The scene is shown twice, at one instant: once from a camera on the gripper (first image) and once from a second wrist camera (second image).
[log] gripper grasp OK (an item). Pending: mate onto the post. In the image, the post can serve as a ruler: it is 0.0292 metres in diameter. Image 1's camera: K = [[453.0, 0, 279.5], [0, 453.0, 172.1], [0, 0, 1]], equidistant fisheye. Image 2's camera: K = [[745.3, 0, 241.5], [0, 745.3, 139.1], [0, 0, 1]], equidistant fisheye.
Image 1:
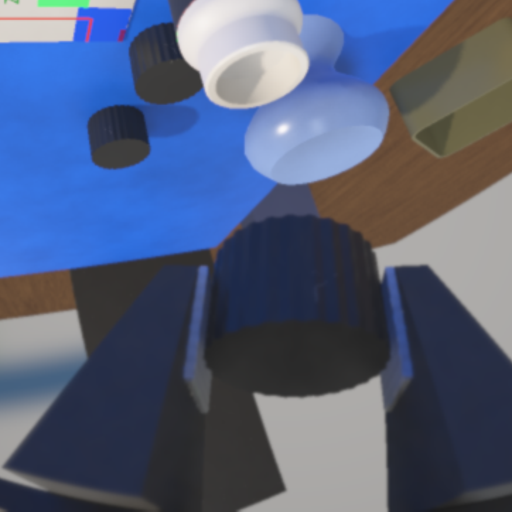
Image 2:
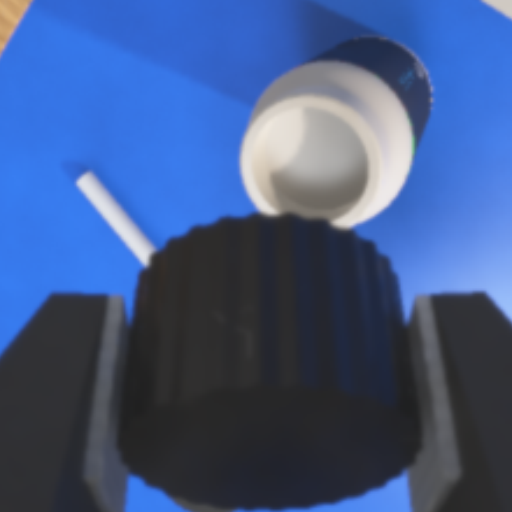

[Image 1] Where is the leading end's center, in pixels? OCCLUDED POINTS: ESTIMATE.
x=295, y=269
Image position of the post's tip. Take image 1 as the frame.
x=258, y=79
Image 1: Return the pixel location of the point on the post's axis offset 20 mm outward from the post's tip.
x=281, y=142
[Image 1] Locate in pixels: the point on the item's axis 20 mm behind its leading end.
x=297, y=352
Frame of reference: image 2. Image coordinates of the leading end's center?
x=267, y=302
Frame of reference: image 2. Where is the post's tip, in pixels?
x=309, y=167
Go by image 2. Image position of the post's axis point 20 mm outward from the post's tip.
x=282, y=197
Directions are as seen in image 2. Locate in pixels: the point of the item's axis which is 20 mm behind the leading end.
x=269, y=437
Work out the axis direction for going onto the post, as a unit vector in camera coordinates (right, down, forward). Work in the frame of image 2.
[0.32, -0.22, 0.92]
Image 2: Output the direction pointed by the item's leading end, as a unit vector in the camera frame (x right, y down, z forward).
[0.01, -0.65, 0.76]
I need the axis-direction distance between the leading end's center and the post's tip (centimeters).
5.2 cm
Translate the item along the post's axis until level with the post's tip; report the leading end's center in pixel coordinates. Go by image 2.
x=342, y=190
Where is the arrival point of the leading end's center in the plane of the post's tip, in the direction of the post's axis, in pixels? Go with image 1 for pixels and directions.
x=232, y=77
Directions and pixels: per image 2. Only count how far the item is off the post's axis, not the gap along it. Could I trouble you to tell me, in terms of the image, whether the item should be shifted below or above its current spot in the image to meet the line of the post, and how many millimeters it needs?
Above, 4 mm
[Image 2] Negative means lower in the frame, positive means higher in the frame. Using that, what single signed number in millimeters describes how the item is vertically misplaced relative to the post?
-4 mm
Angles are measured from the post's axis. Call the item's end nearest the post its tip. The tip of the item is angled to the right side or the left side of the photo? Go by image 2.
It is angled to the left side.
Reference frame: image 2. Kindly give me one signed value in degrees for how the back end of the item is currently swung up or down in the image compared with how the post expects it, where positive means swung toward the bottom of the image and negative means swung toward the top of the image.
+27°
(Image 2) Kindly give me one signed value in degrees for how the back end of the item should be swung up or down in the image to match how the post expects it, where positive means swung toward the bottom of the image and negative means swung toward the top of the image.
-27°
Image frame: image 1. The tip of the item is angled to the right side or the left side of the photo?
It is angled to the right side.
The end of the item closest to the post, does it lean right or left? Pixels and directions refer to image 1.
It leans right.
